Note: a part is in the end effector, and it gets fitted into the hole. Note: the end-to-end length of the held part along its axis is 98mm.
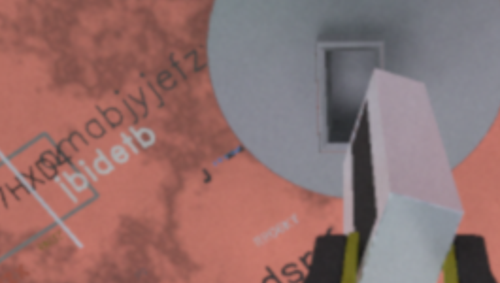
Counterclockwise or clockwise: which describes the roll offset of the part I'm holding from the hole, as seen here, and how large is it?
Clockwise, 18°.

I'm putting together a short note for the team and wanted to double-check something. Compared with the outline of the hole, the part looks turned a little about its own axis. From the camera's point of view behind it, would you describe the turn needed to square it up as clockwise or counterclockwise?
Counterclockwise

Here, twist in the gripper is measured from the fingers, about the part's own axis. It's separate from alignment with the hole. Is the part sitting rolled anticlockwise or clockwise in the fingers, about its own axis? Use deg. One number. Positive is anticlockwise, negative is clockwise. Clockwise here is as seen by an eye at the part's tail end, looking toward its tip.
-18

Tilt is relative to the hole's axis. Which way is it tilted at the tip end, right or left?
left
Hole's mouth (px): [350, 99]
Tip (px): [383, 123]
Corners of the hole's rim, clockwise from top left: [324, 51], [374, 51], [375, 145], [327, 145]
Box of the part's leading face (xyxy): [343, 67, 424, 176]
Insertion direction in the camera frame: [0.00, -0.37, 0.93]
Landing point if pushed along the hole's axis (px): [384, 100]
